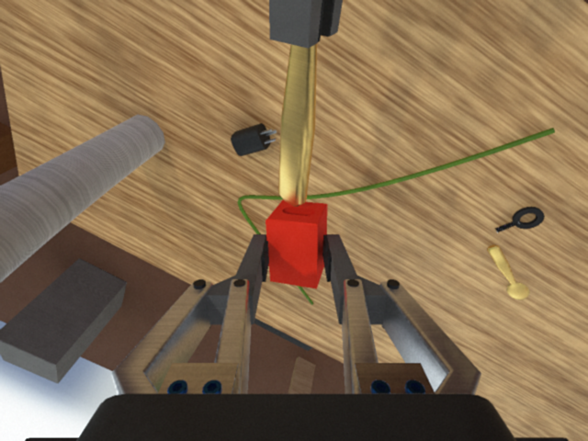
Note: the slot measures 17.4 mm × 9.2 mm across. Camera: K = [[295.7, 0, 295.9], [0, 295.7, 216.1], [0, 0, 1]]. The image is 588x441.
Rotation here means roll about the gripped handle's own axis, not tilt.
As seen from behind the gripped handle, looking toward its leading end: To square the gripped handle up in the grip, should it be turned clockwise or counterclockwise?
Counterclockwise
